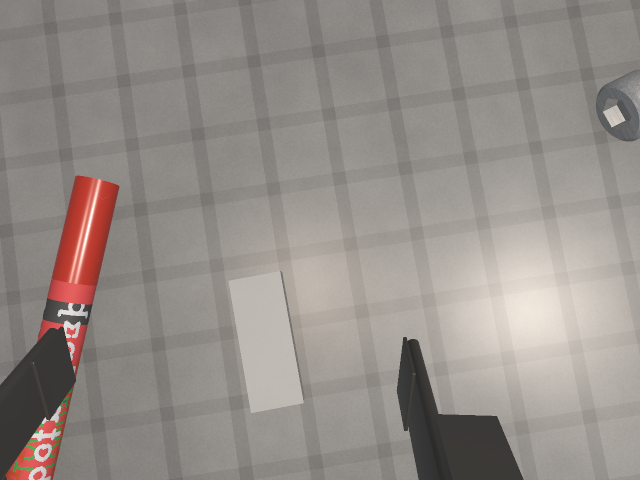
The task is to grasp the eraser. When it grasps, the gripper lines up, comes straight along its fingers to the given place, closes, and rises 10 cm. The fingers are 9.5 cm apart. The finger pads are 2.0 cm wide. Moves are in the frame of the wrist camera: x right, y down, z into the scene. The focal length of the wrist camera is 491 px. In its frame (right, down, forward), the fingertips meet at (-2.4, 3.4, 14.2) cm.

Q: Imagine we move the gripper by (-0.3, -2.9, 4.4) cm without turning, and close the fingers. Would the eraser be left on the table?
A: Yes

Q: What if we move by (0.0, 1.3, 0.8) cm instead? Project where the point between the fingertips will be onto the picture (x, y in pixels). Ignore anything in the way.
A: (239, 396)

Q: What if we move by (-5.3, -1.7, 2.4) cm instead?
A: (91, 291)

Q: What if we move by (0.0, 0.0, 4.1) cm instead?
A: (254, 332)

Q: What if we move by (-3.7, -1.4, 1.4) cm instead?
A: (126, 303)

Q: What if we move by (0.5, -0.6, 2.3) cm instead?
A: (263, 325)

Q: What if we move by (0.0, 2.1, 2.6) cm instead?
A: (248, 401)

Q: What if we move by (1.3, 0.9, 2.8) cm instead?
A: (287, 364)
